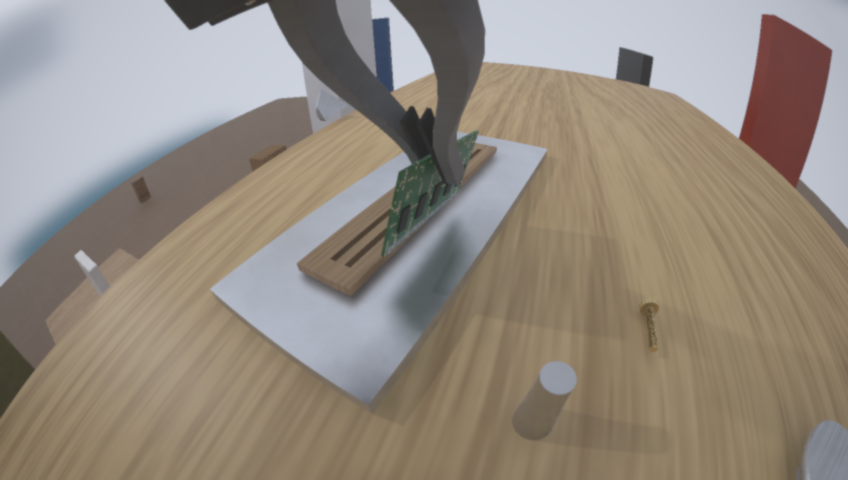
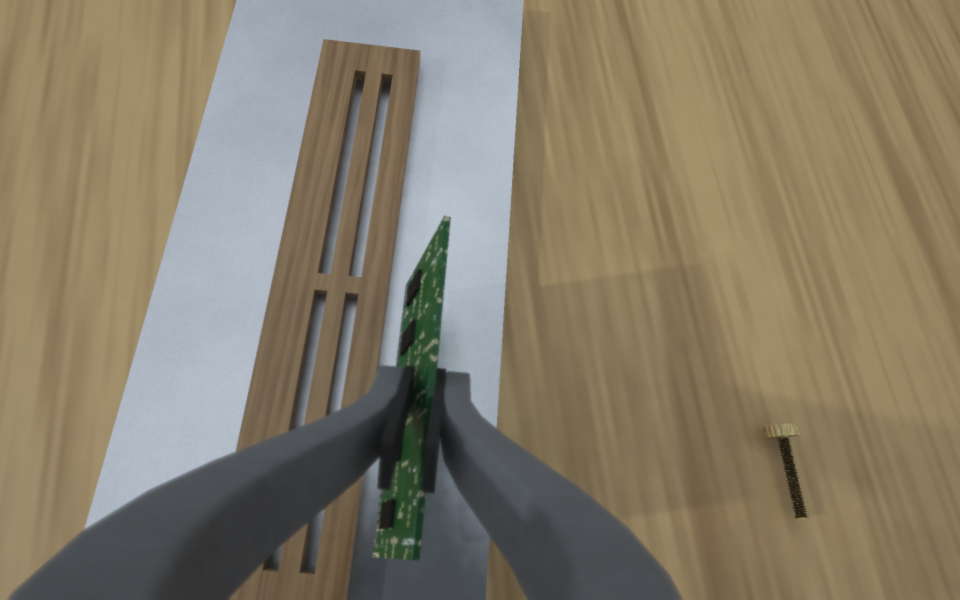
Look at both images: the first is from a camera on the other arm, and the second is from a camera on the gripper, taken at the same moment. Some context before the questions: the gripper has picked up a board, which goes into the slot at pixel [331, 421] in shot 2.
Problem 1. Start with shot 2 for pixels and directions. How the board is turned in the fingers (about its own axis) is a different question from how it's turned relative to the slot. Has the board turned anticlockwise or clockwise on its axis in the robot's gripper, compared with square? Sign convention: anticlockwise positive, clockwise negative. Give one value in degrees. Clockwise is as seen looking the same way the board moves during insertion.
+1
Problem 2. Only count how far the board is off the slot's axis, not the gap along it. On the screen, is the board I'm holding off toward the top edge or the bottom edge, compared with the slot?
top
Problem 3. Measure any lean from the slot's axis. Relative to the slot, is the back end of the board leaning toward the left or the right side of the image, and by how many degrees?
Toward the right side, 15 degrees
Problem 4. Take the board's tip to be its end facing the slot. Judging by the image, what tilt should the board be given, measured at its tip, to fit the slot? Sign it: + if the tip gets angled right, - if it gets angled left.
15°
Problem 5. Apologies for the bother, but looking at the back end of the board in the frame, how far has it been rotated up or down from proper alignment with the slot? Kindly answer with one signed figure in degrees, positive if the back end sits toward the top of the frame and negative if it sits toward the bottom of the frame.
+4°
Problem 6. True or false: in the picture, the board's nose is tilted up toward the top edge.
False
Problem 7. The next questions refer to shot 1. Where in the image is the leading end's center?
(425,219)
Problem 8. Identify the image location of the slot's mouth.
(393,224)
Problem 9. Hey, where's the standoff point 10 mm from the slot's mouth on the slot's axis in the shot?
(392,207)
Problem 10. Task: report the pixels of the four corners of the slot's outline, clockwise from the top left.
(344,265), (426,191), (432,193), (350,267)
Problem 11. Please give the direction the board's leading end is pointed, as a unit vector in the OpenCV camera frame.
[-0.23, 0.74, 0.63]
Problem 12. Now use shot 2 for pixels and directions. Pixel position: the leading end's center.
(393,408)
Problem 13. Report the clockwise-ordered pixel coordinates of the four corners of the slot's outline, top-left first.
(345,292), (358,293), (314,573), (299,572)
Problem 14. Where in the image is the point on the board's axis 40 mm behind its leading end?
(432,366)
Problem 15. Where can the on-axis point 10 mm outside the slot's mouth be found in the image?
(324,416)
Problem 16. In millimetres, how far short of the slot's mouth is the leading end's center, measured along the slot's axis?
5.1 mm
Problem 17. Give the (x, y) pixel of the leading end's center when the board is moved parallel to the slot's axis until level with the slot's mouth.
(394,411)
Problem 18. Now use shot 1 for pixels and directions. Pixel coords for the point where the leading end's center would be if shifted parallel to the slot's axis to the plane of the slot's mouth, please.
(425,228)
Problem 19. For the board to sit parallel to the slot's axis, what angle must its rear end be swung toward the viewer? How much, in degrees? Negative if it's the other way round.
-5
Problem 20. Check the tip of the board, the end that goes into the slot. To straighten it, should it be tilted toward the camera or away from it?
Toward the camera
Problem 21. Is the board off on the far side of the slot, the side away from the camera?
No
